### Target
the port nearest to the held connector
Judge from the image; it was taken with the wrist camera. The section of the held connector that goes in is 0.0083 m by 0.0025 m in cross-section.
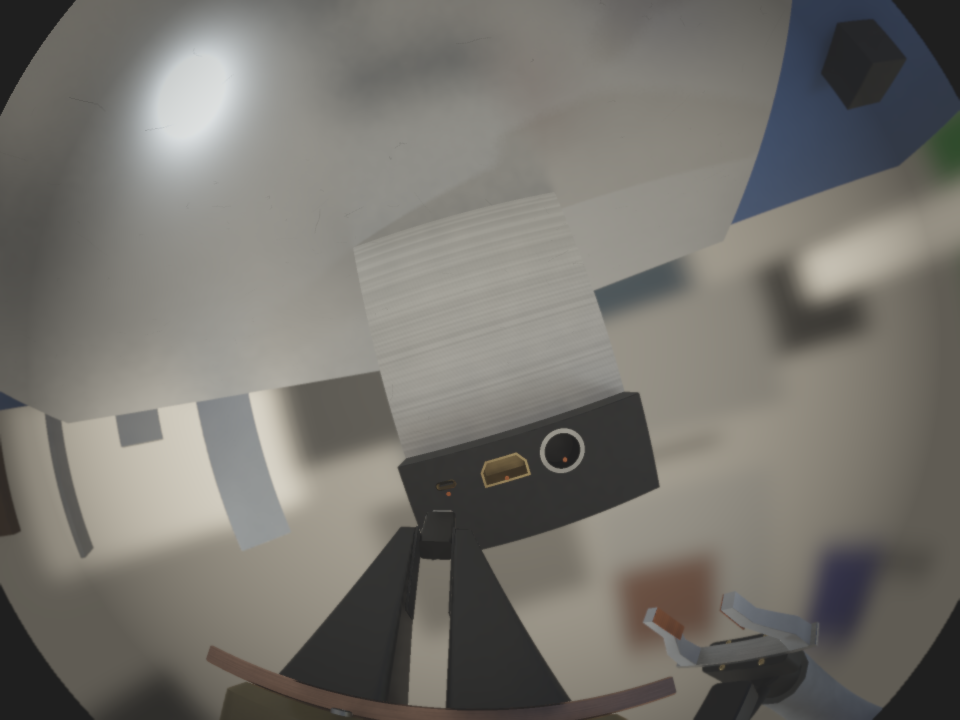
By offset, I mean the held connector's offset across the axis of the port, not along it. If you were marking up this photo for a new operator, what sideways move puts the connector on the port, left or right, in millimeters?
Left, 3 mm

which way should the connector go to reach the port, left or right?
left

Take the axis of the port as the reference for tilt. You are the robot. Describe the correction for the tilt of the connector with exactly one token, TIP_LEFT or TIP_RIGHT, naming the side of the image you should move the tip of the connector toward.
TIP_RIGHT

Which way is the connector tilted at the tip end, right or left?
Left

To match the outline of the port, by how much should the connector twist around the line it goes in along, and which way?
Anticlockwise, 16°.

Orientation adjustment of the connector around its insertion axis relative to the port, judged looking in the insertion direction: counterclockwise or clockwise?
counterclockwise

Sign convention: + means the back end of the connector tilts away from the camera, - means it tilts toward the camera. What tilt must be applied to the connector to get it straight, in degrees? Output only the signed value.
-2

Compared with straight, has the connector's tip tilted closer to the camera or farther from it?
Closer to the camera.

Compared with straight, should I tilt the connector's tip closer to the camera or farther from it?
Farther from the camera.

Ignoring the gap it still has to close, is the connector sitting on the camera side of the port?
No

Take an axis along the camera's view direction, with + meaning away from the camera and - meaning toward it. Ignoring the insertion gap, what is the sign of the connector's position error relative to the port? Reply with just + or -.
+

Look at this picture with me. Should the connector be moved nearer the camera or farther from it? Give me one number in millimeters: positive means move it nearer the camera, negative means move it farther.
+3 mm
